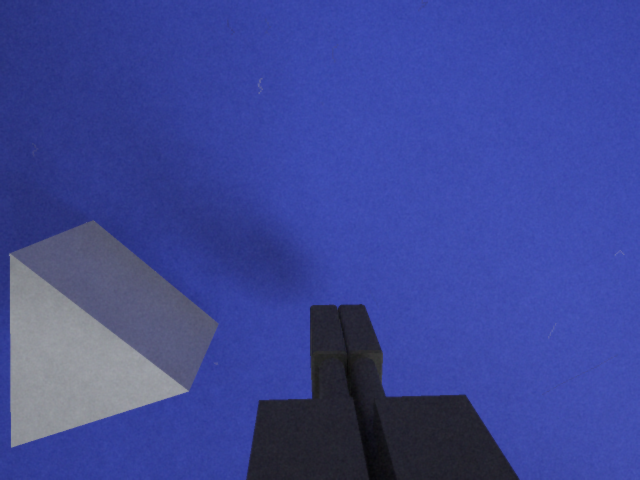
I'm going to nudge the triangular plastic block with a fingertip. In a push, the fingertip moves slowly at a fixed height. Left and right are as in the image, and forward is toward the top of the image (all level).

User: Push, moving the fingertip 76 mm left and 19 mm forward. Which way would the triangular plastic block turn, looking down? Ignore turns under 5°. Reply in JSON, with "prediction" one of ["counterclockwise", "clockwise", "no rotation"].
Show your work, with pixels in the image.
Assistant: The push goes from (337, 328) to (59, 270).
In the image, it goes mostly left.
The center of mass is at (107, 332). Projected to the push's height, it's at (112, 327).
The push's line passes above the center of mass.
Pushing left, above the center of mass, turns it counterclockwise.
Answer: {"prediction": "counterclockwise"}

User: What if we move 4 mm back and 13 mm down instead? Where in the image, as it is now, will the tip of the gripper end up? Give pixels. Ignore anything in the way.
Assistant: (333, 321)
